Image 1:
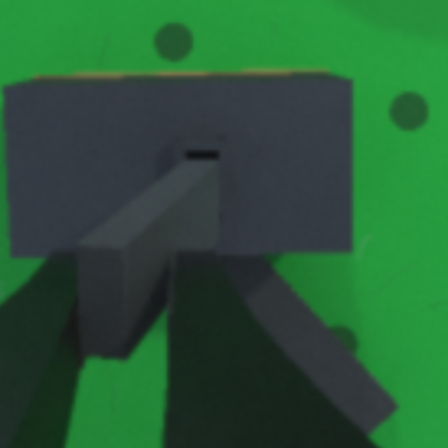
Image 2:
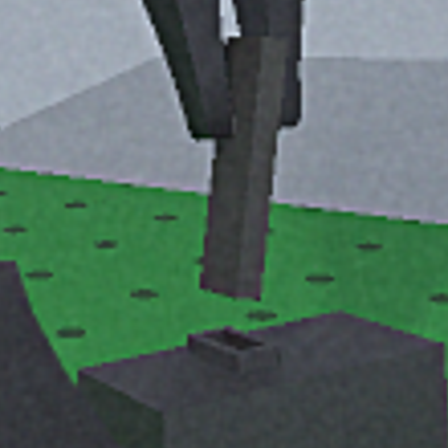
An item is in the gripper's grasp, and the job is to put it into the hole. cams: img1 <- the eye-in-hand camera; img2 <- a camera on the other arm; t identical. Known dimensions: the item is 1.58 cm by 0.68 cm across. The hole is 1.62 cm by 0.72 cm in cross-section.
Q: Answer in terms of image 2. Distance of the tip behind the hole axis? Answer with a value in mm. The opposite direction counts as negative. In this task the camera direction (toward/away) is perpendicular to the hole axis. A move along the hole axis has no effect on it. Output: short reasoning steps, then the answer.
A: Tip at (229, 294), hole at (232, 339)
Gap along the axis ≈ 10.7 mm
Pushed straight in, it lands at (232, 339)
Its miss has a component of 0.2 px away from the viewer
Scale that way ≈ 1.24 px/mm
Offset = 0.2 / 1.24 = 0.2 mm
Answer: 0.2
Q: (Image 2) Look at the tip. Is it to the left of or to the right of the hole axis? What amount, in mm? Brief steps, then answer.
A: Tip at (229, 294), hole at (232, 339)
Gap along the axis ≈ 10.7 mm
Pushed straight in, it lands at (232, 339)
Its miss has a component of 0.3 px to the left
Scale that way ≈ 4.34 px/mm
Offset = 0.3 / 4.34 = 0.1 mm
Answer: Left, 0.1 mm
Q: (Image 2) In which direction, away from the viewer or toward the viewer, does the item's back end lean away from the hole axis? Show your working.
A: If it were straight, the item would be seen about 75° from end-on
It's seen about 85° from end-on
Its back end leans 85 - 75 = 10° away from the viewer, so its tip points toward the viewer
Answer: Away
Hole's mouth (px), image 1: (202, 188)
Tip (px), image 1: (202, 198)
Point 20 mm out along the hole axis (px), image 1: (202, 207)
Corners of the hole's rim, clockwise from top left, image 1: (185, 151), (218, 150), (220, 224), (187, 225)
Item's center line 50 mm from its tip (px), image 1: (125, 278)
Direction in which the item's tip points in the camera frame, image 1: [0.24, -0.15, 0.96]
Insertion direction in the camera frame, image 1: [0.01, -0.11, 0.99]
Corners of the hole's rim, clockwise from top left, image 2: (200, 335), (225, 329), (265, 344), (239, 350)
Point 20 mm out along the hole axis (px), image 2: (227, 255)
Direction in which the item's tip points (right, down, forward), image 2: [-0.11, 0.99, -0.06]
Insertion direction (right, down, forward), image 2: [0.07, 0.99, 0.07]
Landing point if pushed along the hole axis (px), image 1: (202, 188)
